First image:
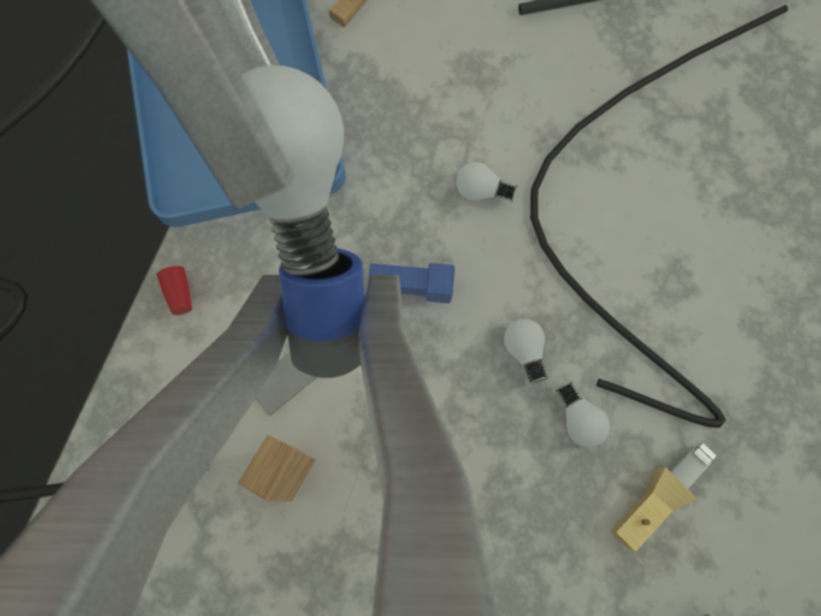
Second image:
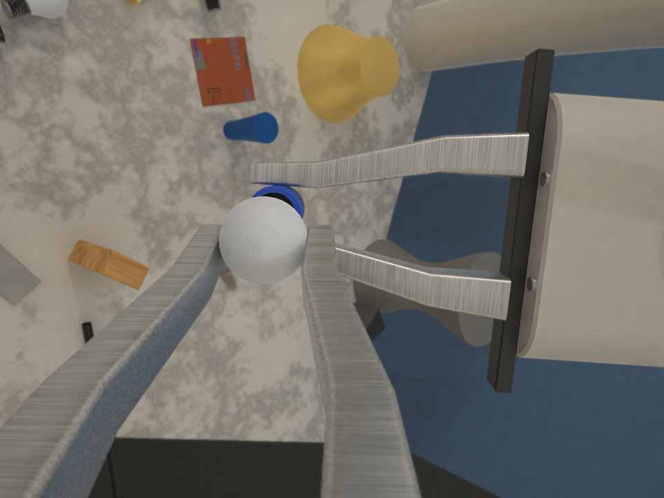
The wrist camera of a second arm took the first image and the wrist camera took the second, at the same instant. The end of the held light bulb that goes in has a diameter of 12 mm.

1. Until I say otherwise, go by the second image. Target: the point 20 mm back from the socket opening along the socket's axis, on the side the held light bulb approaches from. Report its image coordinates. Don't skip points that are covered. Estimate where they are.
[266, 218]
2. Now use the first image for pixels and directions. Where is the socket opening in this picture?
[320, 264]
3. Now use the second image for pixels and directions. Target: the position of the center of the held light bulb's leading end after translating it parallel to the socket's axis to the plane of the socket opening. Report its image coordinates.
[277, 219]
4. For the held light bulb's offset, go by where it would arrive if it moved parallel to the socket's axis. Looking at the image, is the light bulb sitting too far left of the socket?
No
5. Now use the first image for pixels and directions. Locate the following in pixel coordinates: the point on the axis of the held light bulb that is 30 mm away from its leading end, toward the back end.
[274, 114]
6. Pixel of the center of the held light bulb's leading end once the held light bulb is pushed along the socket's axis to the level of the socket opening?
[311, 267]
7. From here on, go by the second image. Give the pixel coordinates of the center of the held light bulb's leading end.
[277, 219]
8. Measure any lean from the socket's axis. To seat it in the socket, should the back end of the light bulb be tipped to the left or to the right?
right
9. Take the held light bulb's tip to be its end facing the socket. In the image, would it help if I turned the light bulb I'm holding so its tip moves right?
No
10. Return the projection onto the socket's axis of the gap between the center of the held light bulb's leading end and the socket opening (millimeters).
1.1 mm
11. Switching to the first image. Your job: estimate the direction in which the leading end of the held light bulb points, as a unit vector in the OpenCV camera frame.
[0.14, 0.86, 0.49]
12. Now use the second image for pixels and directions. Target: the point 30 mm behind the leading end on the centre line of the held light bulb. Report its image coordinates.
[261, 243]
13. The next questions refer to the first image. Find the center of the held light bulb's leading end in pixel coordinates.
[310, 262]
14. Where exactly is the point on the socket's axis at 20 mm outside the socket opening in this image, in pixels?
[311, 171]
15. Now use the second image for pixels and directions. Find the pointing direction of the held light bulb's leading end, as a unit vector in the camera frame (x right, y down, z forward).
[0.03, -0.28, 0.96]
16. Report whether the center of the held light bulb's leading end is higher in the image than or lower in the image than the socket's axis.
lower
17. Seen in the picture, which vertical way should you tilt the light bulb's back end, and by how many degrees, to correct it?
Up, 7°
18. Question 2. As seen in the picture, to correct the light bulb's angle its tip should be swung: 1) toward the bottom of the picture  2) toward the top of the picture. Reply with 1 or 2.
1
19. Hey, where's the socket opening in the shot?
[273, 213]
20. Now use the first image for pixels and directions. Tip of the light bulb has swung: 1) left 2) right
2
